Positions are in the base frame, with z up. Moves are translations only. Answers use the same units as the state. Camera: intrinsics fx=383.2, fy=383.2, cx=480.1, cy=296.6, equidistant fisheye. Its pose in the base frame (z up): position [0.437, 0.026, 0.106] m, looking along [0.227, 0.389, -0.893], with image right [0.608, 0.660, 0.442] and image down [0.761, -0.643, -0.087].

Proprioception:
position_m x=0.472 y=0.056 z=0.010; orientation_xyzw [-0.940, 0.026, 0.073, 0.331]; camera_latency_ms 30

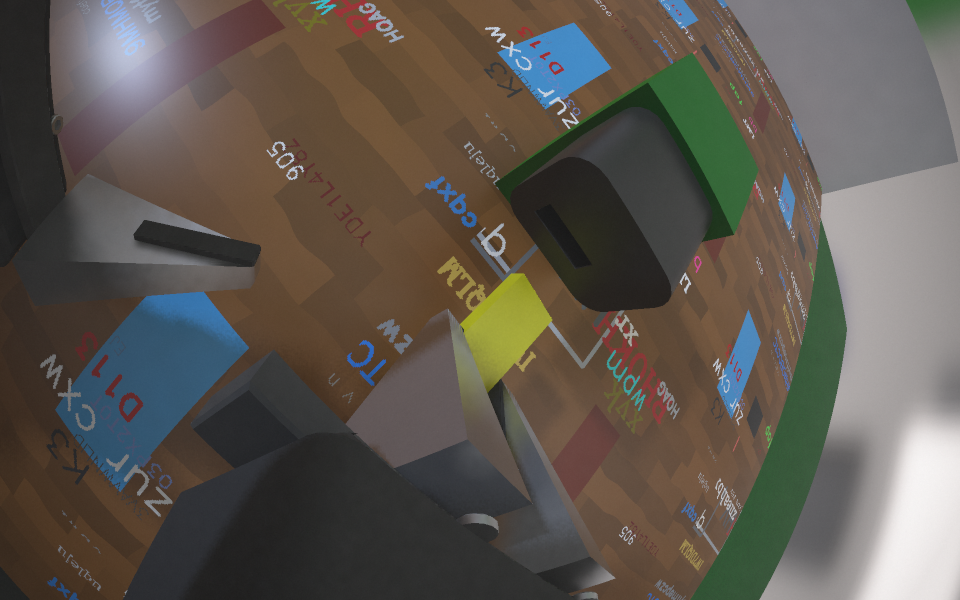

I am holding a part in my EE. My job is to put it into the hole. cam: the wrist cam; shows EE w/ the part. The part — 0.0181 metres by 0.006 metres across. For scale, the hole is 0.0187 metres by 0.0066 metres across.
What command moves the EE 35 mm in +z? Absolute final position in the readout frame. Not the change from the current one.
x=0.472 y=0.056 z=0.045
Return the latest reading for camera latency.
30 ms
